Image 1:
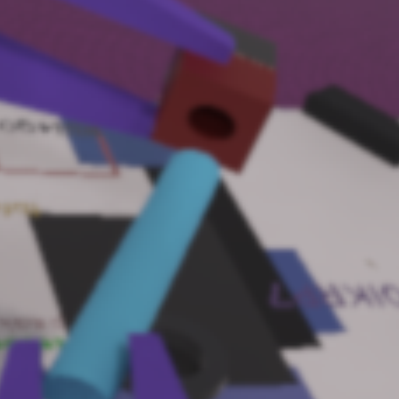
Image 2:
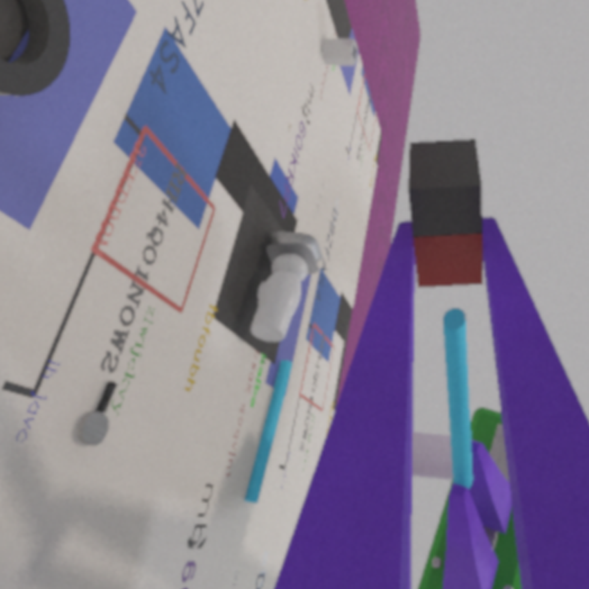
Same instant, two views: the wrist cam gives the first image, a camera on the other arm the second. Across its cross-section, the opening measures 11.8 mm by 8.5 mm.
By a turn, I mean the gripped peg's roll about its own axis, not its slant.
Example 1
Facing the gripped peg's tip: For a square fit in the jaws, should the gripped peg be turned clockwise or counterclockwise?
clockwise

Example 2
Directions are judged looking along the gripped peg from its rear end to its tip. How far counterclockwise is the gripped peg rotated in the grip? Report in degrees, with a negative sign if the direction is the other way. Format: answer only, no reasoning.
-13

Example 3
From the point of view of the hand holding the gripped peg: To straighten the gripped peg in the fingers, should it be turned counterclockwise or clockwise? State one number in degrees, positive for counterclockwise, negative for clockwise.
13
